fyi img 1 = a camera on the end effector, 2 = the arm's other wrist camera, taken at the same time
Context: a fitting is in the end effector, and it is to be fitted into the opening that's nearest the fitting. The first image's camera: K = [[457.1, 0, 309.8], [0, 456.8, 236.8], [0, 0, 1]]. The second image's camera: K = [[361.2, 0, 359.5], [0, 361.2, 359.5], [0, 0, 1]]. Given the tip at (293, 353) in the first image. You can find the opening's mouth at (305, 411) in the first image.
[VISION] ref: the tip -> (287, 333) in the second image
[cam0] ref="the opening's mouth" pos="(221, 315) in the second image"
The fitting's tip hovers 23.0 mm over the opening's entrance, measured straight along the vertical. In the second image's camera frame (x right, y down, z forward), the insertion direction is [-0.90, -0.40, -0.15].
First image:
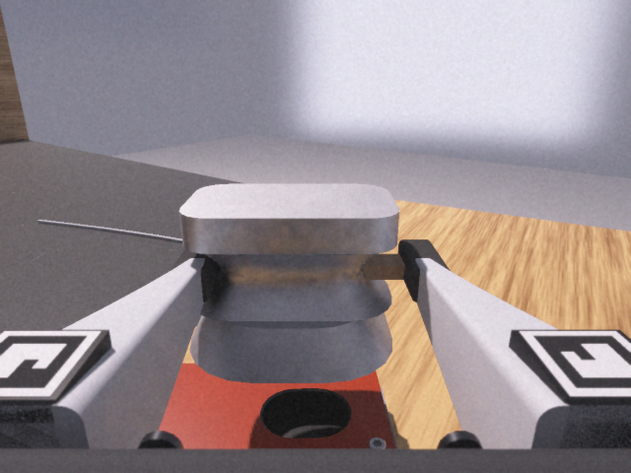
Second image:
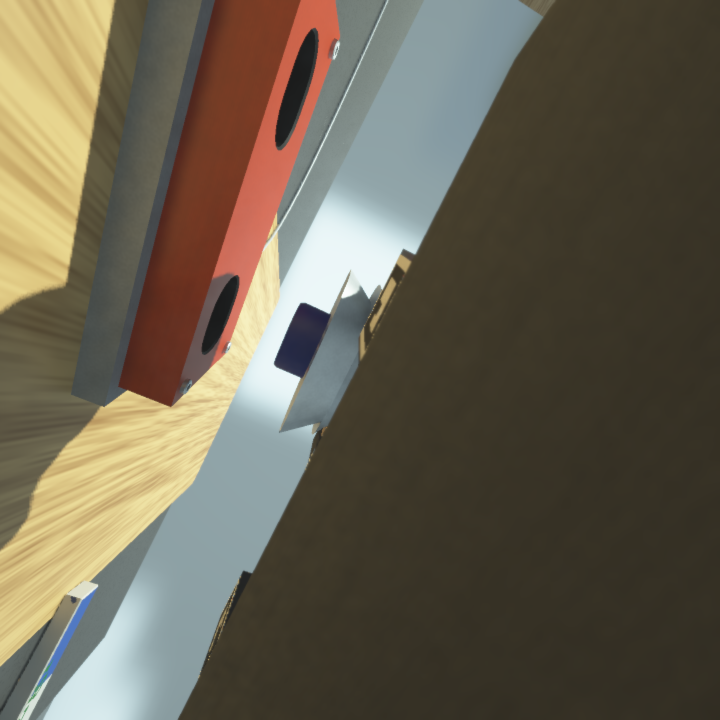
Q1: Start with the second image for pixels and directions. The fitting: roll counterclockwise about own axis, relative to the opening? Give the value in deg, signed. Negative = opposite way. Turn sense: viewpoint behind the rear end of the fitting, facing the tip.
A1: -1.3
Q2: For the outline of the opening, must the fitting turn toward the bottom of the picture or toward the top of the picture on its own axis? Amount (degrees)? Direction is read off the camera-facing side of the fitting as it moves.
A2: Down, 1.3°
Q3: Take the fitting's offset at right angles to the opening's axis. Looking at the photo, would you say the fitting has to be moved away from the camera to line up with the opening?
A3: Yes
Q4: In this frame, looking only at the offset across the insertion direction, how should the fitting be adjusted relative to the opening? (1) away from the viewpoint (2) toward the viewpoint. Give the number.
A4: 1
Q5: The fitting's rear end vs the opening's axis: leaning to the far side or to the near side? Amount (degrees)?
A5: 0.0°
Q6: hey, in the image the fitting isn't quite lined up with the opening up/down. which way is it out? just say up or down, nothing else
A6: up
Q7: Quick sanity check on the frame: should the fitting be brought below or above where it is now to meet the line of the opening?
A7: Below
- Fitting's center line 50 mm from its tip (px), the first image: (291, 200)
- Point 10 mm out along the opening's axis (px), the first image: (305, 386)
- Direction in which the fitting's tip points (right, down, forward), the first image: [0.00, 0.94, 0.35]
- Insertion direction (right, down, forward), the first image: [0.00, 0.94, 0.35]
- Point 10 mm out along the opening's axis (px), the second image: (248, 327)
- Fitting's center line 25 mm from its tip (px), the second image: (351, 362)
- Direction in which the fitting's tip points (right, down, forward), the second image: [-0.90, -0.40, -0.15]
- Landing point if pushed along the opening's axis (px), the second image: (224, 305)
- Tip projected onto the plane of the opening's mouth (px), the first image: (294, 412)
